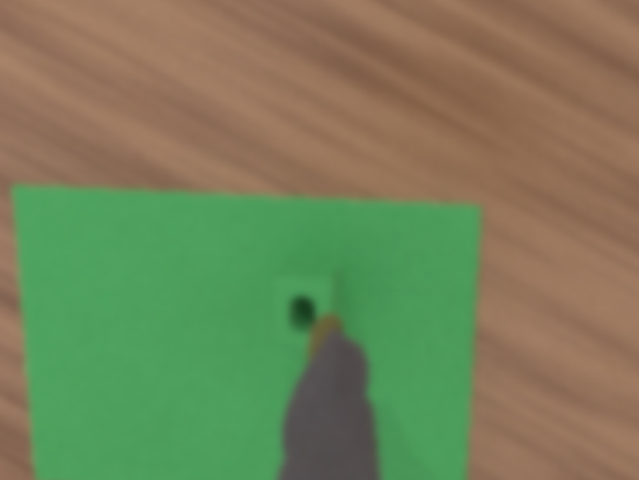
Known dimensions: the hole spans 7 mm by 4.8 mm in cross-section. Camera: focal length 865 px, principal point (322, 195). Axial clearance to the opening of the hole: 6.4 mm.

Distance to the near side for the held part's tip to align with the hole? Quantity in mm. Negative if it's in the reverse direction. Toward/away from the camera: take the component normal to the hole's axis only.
-1.7
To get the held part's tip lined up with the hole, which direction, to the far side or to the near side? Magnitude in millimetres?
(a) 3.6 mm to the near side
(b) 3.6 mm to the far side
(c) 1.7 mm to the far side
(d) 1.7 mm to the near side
c
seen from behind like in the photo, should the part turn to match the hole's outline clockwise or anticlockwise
anticlockwise
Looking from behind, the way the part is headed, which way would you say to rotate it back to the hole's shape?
Counterclockwise.
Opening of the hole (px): (302, 315)
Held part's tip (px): (325, 330)
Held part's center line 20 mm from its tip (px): (325, 388)
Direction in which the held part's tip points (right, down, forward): [0.01, -0.25, 0.97]
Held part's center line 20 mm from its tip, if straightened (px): (306, 385)
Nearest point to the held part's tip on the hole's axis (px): (295, 329)
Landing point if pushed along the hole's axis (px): (330, 316)
